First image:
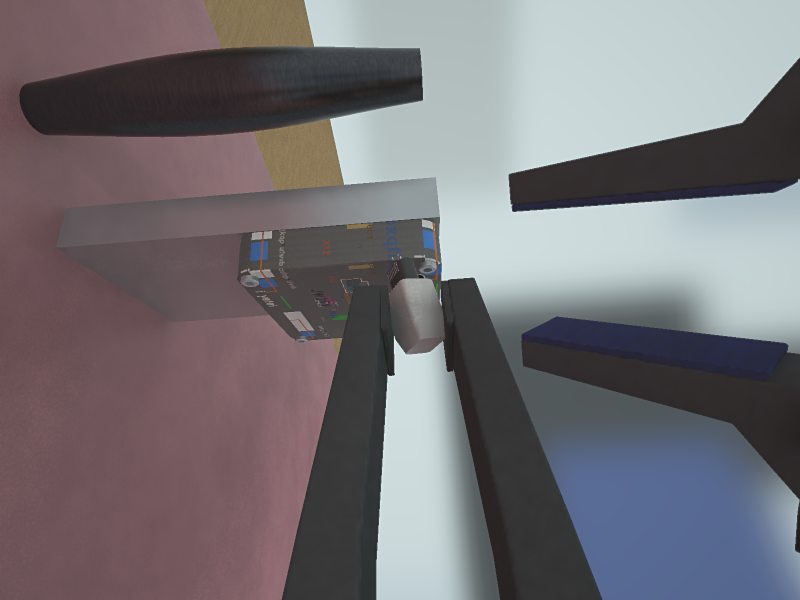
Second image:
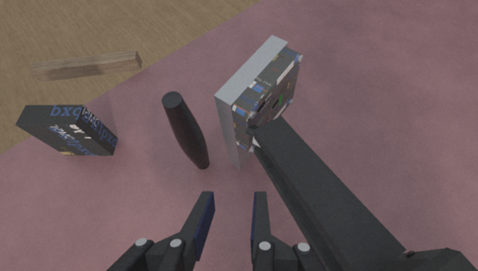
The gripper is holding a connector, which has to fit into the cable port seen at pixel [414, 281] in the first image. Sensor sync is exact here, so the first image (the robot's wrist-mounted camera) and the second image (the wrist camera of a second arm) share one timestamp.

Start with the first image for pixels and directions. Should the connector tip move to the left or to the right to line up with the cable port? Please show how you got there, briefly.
Tip at (399, 266), cable port at (414, 281)
Gap along the axis ≈ 3.4 mm
Pushed straight in, it lands at (399, 258)
Its miss has a component of 13.3 px to the left
Scale that way ≈ 2.72 px/mm
Offset = 13.3 / 2.72 = 4.9 mm
Final answer: Right
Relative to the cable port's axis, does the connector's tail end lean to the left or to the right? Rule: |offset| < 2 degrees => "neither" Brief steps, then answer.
Tip at (399, 266)
30 mm back along its center line: (425, 345)
If it were straight, that would be at (405, 350)
The difference has a component of 20.7 px to the right
At about 3.13 px/mm, that's 20.7 / 3.13 = 6.6 mm
Its tail end leans asin(6.6 / 30) = 13° that way, so its tip points to the left
Final answer: Right
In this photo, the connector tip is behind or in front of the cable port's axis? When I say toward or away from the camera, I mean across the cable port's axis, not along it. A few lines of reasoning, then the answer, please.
The first image: tip at (399, 266), cable port at (414, 281)
The second image: tip at (250, 129), cable port at (261, 106)
Let g be the gap along the axis, d the offset away from the first image's camera, and s the offset to the right in the first image
s ≈ -4.9 mm
In the first image it looks -5.3 mm out along the axis: 0.91 g + 0.41 d + 0.01 s = -5.3
In the second image it looks 19.9 mm across the axis (down is positive): -0.85 d - 0.52 s = 19.9
Solving: g = 3.4 mm, d = -20.4 mm
Final answer: In front
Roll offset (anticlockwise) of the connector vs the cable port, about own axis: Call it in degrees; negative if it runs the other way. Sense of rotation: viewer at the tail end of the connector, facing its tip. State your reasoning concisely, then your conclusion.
Across its tip, its midline runs from (390, 266) to (408, 266)
Matched to the cable port, that would run from (390, 269) to (409, 264)
So it's rolled about 30° clockwise
Final answer: -30
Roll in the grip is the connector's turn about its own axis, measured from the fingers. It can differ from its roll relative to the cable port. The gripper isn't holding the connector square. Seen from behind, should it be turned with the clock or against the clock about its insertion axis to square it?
It should be turned against the clock.
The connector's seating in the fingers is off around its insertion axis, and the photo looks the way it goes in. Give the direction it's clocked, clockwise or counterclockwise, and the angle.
clockwise, 30°
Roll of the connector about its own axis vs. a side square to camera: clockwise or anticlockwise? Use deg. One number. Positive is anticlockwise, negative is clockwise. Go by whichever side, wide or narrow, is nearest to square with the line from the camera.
-35
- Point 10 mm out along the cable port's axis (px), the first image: (415, 304)
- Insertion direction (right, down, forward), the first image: [-0.06, -0.93, 0.38]
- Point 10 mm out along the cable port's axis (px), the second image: (271, 112)
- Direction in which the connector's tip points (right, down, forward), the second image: [-0.73, -0.43, 0.53]
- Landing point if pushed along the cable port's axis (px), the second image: (246, 127)
